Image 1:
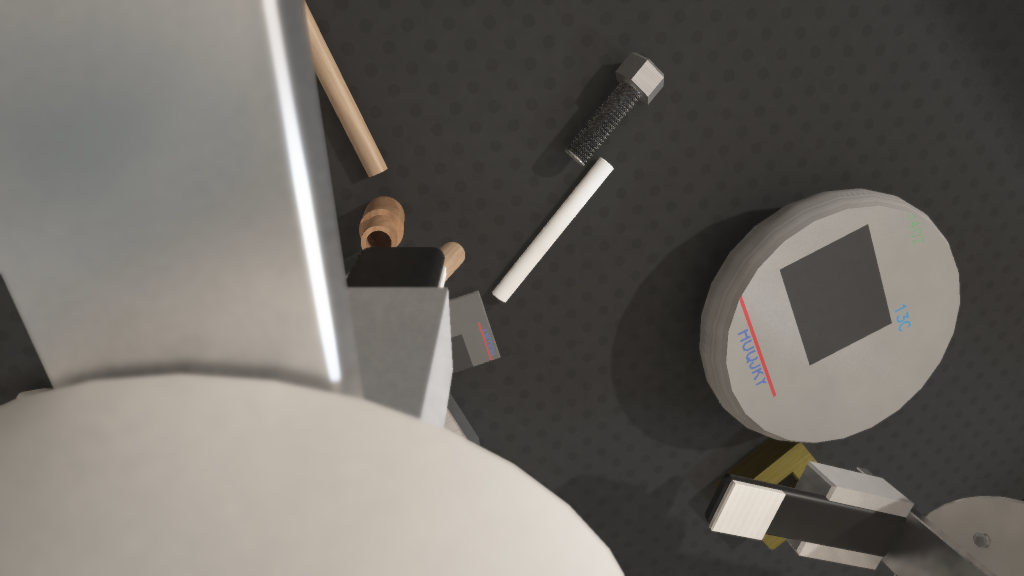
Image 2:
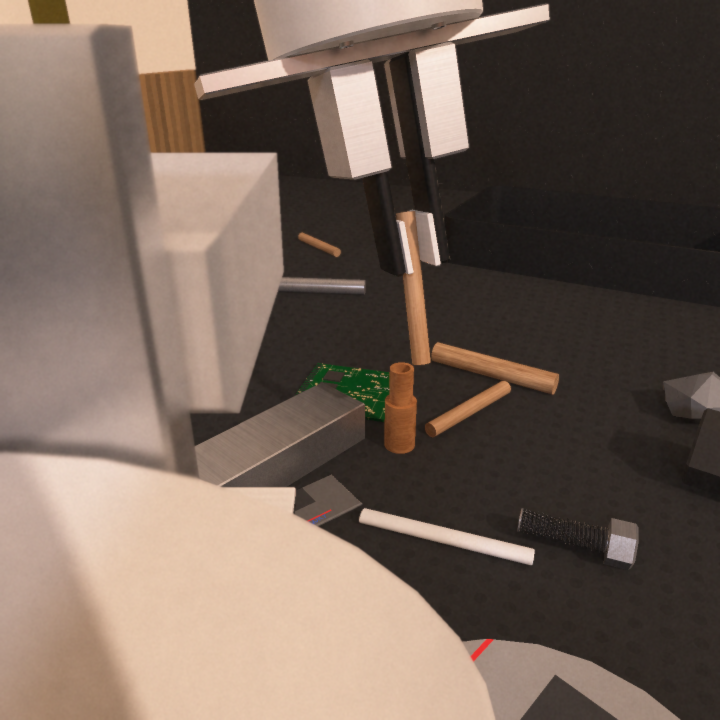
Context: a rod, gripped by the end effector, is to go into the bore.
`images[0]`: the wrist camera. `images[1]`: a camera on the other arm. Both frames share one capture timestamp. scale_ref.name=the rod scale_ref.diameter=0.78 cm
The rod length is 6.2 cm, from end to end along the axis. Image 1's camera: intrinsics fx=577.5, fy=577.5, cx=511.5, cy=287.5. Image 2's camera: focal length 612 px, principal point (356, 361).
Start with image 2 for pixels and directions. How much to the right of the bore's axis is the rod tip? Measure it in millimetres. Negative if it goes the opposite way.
8.6
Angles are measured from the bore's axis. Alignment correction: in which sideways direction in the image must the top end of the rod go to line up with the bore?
Right
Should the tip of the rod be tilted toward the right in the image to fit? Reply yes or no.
no
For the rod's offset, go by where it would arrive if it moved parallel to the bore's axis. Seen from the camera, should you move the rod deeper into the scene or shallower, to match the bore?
Deeper
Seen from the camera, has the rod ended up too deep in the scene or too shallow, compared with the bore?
Too shallow
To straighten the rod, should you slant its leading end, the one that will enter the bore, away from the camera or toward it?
away
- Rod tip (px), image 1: (452, 254)
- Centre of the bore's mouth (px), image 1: (378, 242)
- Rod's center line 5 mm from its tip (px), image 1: (448, 258)
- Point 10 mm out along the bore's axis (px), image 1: (377, 251)
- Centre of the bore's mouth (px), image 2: (401, 368)
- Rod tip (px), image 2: (421, 362)
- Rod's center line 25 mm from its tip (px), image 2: (415, 304)
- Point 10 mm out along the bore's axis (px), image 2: (402, 349)
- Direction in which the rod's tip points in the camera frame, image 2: [0.12, 0.98, 0.17]
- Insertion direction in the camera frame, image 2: [0.01, 0.88, 0.48]
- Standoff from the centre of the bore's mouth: 14.4 mm
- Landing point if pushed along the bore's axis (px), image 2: (420, 392)
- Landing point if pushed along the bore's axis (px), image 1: (449, 242)
